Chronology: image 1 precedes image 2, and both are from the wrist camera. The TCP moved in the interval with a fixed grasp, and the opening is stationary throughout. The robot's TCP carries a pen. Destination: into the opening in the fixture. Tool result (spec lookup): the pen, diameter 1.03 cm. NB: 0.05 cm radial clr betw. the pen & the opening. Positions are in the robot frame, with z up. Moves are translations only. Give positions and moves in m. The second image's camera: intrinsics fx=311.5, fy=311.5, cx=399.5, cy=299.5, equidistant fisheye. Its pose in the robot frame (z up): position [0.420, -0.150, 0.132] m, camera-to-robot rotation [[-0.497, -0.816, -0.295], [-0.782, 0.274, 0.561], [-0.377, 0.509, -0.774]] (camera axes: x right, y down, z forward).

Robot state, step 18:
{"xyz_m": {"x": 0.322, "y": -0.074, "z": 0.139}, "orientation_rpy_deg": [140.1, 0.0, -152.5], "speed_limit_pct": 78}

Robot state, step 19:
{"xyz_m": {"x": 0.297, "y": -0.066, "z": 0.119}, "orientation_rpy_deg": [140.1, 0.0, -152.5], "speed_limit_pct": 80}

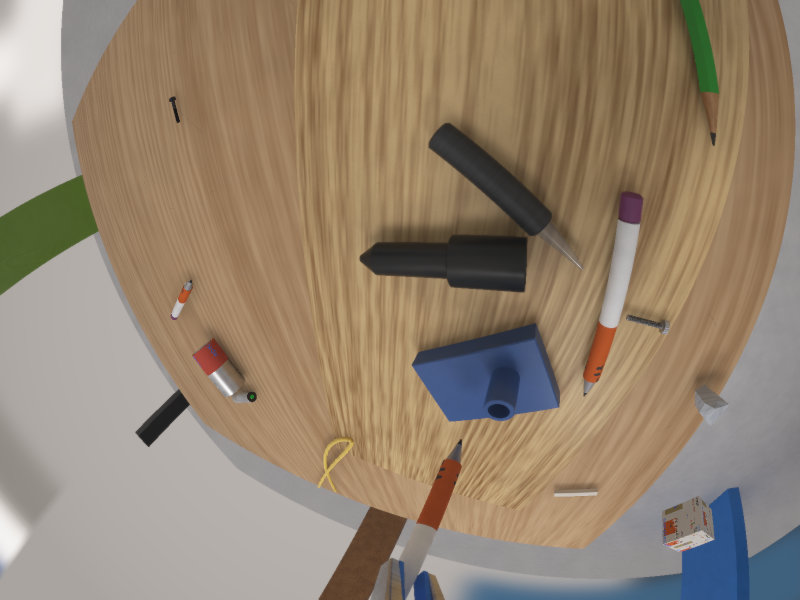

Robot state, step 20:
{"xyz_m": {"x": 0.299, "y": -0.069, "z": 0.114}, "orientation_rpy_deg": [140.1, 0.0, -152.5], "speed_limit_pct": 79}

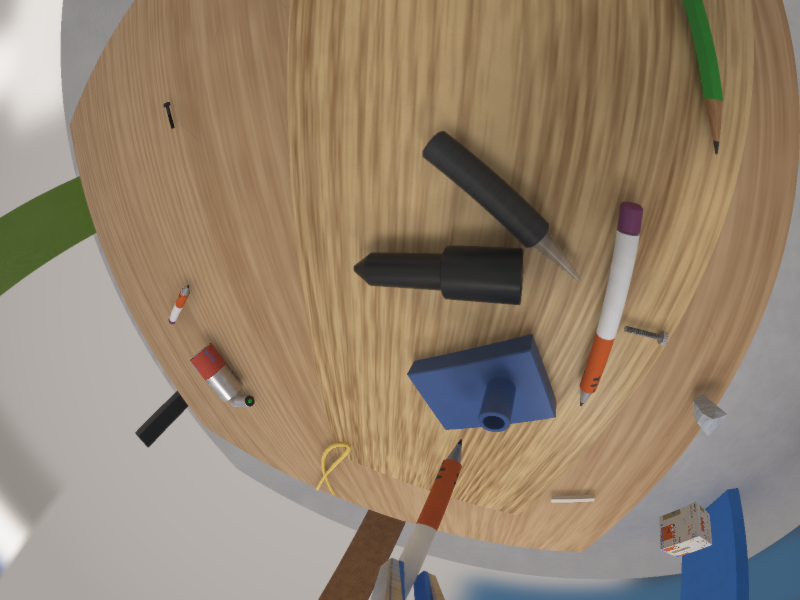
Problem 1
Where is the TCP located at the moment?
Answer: {"x": 0.299, "y": -0.069, "z": 0.114}
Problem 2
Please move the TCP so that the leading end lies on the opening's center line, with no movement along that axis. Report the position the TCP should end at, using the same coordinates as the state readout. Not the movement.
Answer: {"x": 0.309, "y": -0.091, "z": 0.114}
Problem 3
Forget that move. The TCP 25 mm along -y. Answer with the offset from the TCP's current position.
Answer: {"x": 0.000, "y": -0.025, "z": 0.000}
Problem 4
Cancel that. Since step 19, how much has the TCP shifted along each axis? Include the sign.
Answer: {"x": 0.002, "y": -0.003, "z": -0.005}
